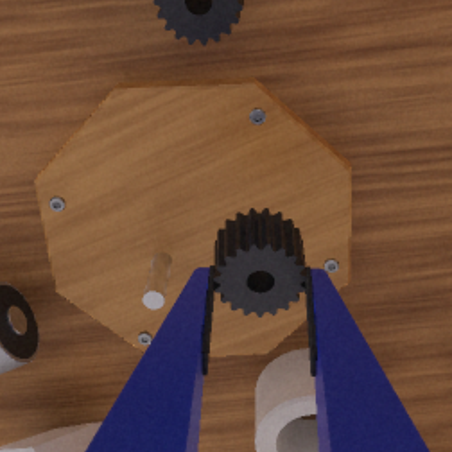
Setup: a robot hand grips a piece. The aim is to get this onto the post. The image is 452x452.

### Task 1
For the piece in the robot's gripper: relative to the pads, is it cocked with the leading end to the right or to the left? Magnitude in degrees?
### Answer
Left, 2°

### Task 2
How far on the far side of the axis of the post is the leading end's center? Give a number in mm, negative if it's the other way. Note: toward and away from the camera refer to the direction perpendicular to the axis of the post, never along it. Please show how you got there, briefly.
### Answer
Leading end at (258, 244), post at (153, 300)
Gap along the axis ≈ 10.3 mm
Pushed straight on, it lands at (259, 224)
Its miss has a component of 88.2 px nearer to the camera
Scale that way ≈ 3.22 px/mm
Offset = 88.2 / 3.22 = 27.4 mm
Answer: -27.4

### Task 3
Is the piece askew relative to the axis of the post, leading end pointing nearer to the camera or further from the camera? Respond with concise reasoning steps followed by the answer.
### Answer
If it were straight, the piece would be seen about 30° from end-on
It's seen about 37° from end-on
Its rear end leans 37 - 30 = 7° further from the camera, so its leading end points nearer to the camera
Answer: Nearer

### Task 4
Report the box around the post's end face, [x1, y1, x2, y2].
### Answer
[142, 291, 164, 309]

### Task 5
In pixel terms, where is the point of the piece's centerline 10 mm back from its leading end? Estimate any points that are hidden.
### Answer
(259, 269)

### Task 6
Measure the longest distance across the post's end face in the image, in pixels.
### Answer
22 px

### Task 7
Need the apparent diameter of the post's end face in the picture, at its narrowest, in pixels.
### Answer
18 px

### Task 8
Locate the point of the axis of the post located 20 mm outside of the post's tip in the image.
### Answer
(143, 345)

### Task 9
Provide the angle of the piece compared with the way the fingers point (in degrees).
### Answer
3°

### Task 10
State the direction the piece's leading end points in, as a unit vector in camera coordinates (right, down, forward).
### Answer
[-0.03, -0.57, 0.82]

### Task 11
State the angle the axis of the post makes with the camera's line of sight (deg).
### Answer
35°
